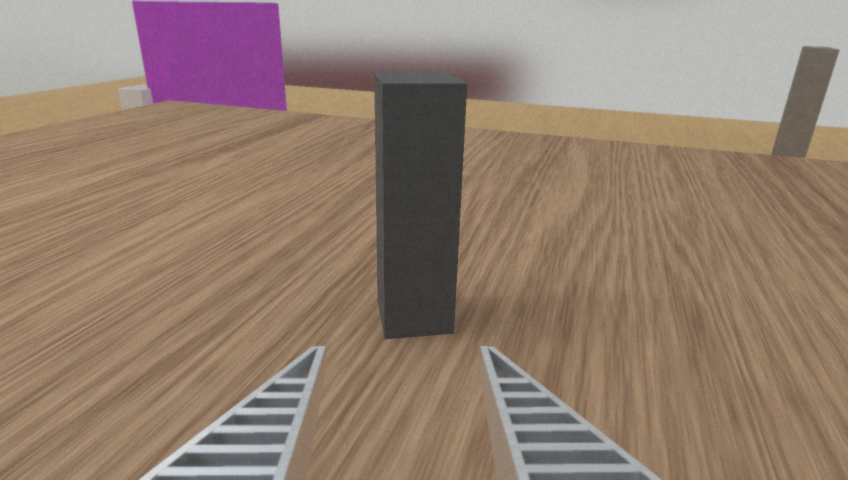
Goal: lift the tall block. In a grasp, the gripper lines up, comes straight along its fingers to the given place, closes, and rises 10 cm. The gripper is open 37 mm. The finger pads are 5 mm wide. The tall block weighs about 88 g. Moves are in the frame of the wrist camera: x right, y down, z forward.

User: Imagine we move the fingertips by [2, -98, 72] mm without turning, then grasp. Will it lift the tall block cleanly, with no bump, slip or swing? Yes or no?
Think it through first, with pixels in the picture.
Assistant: Open fingertips: [366, 52] and [465, 55]
Their height above the table: 112 mm
Way in: clear.
Between the pads: nothing. They close 5 mm to the side of it.
Answer: No
